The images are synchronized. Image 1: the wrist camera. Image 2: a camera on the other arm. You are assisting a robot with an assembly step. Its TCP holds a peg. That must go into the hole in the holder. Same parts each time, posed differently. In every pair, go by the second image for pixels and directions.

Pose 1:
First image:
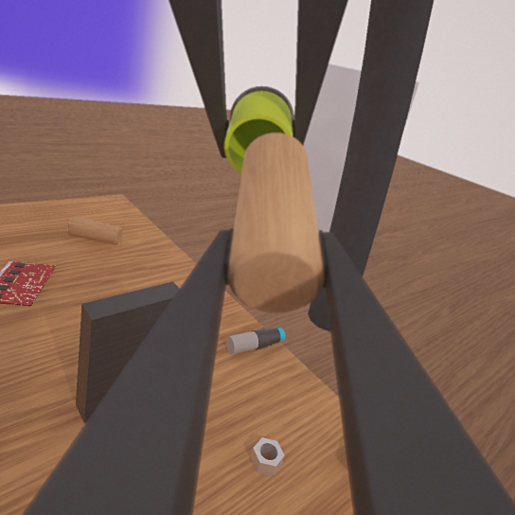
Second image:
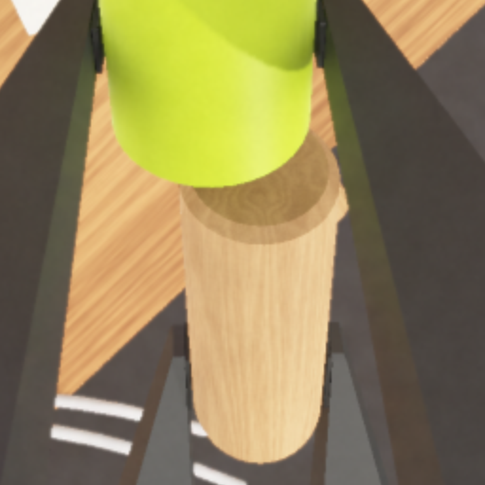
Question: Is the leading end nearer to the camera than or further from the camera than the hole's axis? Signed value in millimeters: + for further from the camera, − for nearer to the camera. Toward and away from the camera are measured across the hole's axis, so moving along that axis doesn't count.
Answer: 0
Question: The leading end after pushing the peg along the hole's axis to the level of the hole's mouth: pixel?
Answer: (259, 107)

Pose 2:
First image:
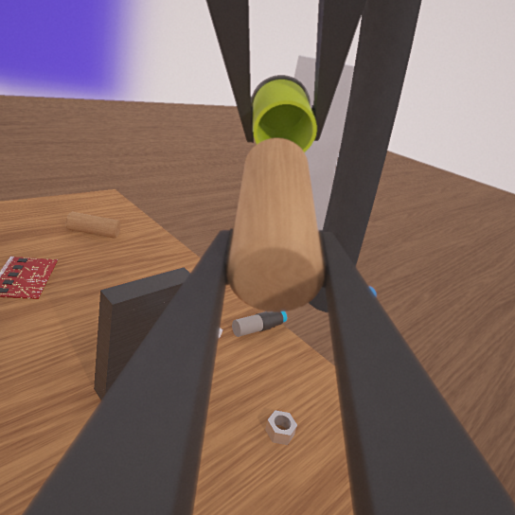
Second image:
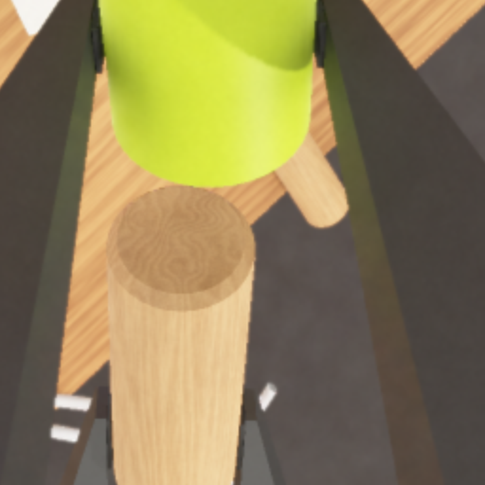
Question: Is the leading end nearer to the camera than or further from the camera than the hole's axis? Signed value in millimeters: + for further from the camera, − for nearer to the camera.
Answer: +2
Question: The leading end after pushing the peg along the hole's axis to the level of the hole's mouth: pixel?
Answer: (173, 98)
